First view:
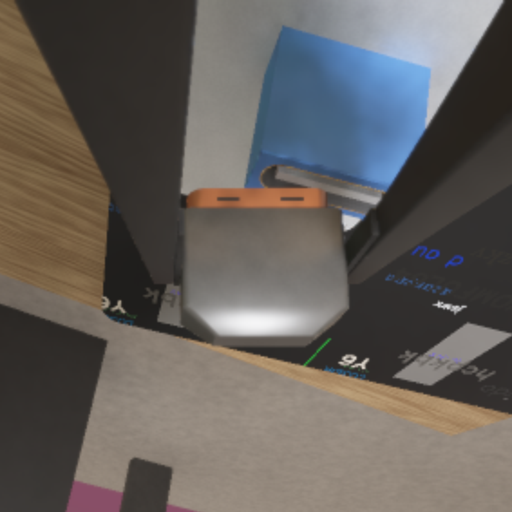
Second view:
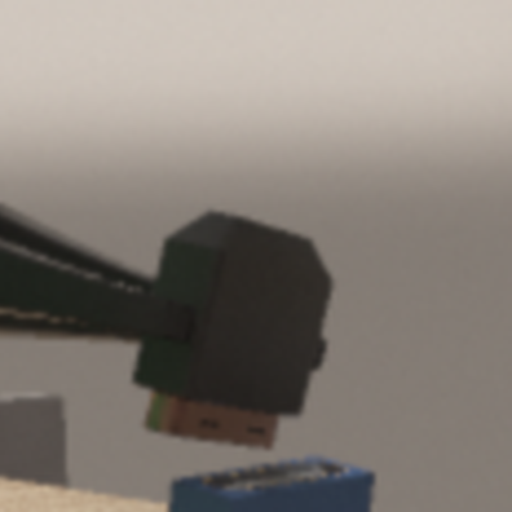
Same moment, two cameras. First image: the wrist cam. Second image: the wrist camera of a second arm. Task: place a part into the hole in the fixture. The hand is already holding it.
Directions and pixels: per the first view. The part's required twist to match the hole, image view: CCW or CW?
CW
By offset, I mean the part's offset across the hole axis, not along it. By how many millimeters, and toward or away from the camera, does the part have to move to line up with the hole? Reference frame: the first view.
6.0 mm away from the camera.
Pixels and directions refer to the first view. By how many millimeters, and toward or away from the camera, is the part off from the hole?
6.0 mm toward the camera.
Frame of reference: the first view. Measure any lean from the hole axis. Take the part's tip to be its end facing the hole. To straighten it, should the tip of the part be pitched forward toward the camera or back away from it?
The tip should be pitched back away from the camera.
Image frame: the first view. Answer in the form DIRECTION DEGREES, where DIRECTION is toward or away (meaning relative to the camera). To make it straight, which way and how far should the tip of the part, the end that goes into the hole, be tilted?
away 3.6
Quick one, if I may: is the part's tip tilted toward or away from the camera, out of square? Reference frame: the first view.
Toward
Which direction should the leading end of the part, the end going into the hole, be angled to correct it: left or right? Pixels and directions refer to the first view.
right
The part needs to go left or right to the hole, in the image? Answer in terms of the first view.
Right
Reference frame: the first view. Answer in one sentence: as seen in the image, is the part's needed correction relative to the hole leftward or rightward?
Its needed correction is rightward.
